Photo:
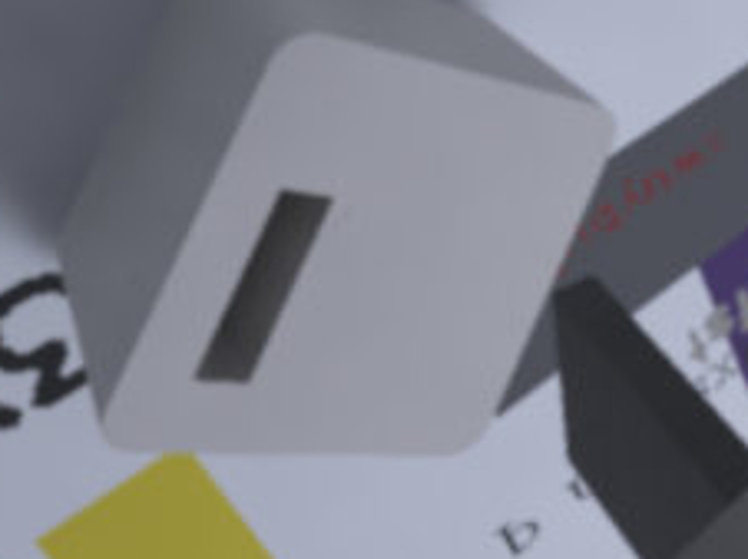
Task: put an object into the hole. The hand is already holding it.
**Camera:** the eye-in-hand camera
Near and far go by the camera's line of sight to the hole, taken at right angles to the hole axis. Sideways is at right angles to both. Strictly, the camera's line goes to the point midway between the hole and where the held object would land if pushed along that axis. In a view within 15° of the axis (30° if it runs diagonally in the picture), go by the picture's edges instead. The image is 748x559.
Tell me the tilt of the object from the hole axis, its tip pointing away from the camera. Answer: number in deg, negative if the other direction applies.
-5
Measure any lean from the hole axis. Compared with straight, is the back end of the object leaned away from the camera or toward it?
Away from the camera
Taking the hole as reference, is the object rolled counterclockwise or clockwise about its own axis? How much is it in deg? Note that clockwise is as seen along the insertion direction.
Counterclockwise, 33°
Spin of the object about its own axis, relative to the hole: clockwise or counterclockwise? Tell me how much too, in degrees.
Counterclockwise, 33°
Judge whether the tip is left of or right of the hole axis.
Right
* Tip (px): (578, 367)
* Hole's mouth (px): (264, 287)
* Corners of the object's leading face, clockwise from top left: (550, 291), (592, 272), (604, 436), (565, 458)
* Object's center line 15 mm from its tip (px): (673, 485)
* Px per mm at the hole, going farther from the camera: 9.0
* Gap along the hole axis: 31.7 mm
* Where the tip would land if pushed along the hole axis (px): (441, 207)
